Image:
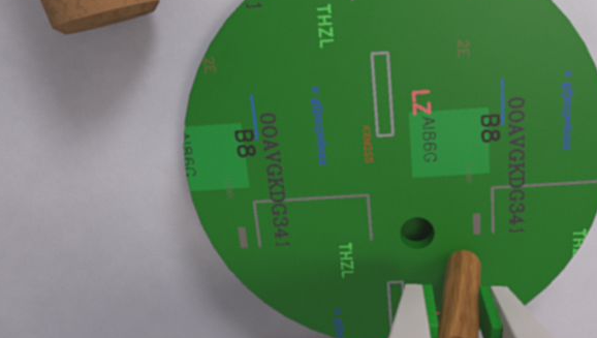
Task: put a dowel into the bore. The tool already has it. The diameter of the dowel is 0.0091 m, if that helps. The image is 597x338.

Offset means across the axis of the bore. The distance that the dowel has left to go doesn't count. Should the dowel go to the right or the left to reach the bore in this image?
The left

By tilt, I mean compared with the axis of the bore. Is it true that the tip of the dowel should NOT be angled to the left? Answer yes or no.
no

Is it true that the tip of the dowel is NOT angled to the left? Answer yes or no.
yes

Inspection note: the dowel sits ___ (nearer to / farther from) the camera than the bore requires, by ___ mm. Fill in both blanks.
Farther from, 11.6 mm

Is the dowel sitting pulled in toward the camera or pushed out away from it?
Pushed out away from the camera, 11.6 mm.
